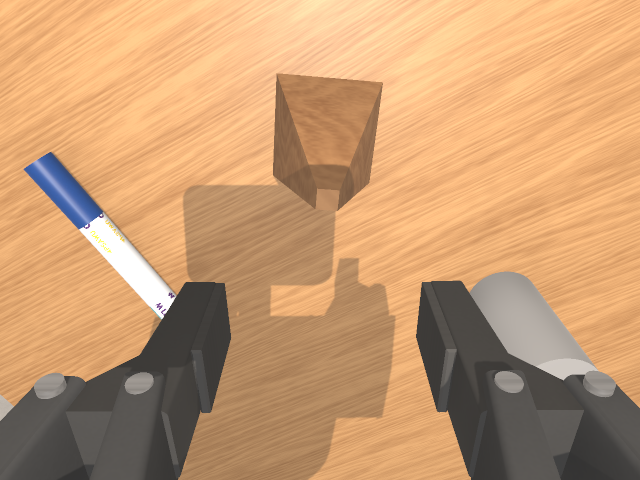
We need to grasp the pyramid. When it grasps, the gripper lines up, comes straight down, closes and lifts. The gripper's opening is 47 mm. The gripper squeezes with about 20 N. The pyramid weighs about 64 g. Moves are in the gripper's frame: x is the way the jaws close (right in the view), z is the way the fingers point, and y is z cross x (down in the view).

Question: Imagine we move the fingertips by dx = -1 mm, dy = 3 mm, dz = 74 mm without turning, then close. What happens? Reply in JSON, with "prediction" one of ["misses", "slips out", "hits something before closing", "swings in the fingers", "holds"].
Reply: {"prediction": "holds"}

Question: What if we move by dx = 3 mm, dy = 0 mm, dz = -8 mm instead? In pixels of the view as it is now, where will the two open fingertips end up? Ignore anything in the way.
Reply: (233, 331) and (436, 330)

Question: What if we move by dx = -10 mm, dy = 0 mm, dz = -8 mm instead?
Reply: (178, 331) and (381, 330)

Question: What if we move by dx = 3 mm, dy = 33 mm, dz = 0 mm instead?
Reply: (251, 406) and (419, 405)

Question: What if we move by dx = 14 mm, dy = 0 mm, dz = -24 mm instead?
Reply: (276, 380) and (510, 379)

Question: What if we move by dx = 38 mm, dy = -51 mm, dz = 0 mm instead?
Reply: (393, 98) and (632, 96)

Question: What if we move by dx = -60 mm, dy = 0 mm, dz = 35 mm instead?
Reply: (58, 245) and (206, 244)

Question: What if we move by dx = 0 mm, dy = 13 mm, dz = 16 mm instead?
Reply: (242, 316) and (403, 316)
